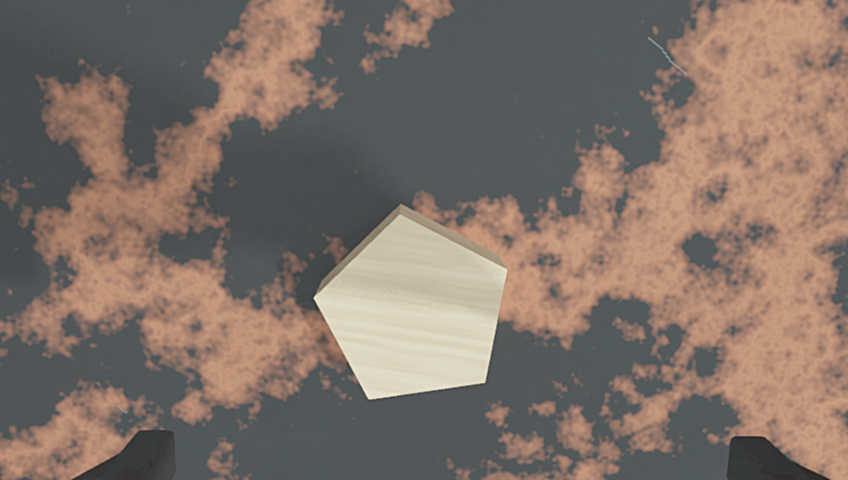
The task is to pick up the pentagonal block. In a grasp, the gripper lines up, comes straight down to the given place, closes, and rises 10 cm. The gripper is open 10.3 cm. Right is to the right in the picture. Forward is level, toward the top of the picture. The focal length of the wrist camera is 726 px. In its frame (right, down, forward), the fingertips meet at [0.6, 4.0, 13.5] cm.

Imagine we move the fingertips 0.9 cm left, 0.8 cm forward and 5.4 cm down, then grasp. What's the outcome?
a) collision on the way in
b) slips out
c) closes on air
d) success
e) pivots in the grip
c

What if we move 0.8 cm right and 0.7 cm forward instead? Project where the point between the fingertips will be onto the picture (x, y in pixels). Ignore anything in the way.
[499, 419]
